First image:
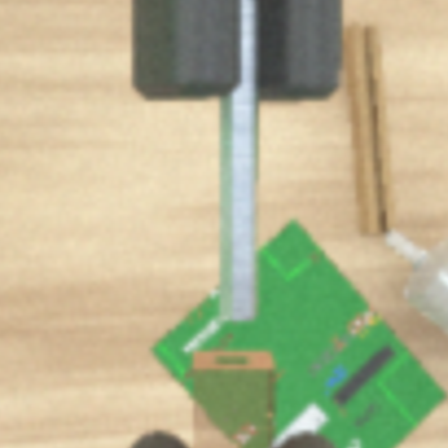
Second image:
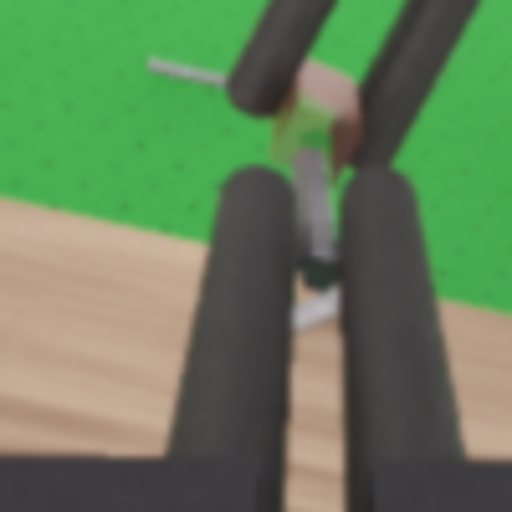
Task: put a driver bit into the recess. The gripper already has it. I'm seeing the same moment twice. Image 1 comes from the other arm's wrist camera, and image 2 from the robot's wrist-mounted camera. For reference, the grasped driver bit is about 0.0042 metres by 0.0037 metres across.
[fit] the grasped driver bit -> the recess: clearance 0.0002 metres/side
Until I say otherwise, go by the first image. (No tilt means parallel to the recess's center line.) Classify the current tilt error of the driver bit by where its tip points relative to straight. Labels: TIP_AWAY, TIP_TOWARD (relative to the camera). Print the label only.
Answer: TIP_AWAY
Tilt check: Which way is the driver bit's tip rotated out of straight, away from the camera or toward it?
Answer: The tip is rotated 3° away from the camera.
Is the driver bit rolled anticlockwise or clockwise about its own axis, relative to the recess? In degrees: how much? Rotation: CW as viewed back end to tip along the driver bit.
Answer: Can't tell exactly from this view: somewhere between 3 degrees clockwise and 33 degrees anticlockwise. I'd look again from closer, or from another side.
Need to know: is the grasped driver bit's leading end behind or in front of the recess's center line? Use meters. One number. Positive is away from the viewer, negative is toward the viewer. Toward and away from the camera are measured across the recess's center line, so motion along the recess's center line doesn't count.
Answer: 0.0009
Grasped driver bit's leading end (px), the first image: (238, 317)
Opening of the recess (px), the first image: (232, 360)
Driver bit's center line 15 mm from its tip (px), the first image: (238, 179)
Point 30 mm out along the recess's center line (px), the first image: (232, 78)
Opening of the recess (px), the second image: (316, 146)
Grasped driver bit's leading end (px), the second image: (308, 163)
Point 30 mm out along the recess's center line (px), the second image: (320, 248)
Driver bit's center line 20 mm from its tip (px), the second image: (314, 221)
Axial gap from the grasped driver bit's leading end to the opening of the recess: 0.0045 m
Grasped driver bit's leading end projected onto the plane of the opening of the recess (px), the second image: (307, 150)
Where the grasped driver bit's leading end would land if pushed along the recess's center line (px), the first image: (238, 358)
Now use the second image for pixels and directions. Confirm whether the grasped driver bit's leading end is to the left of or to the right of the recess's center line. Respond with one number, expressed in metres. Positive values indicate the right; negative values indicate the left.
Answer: -0.0010
